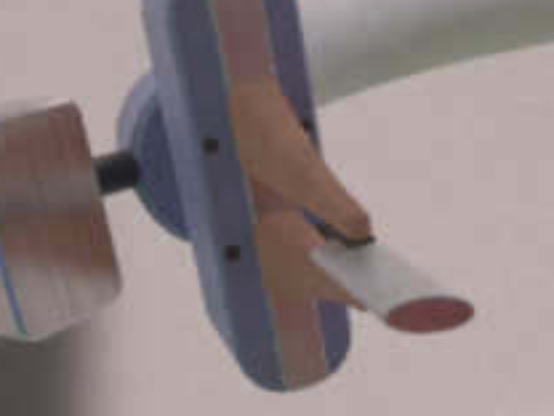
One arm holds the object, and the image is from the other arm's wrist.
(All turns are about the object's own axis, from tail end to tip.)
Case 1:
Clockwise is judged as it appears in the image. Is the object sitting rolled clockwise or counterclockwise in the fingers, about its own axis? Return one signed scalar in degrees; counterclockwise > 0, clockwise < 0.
-11.3
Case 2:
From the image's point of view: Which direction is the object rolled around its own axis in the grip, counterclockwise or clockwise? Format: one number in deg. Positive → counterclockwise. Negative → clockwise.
-11.3
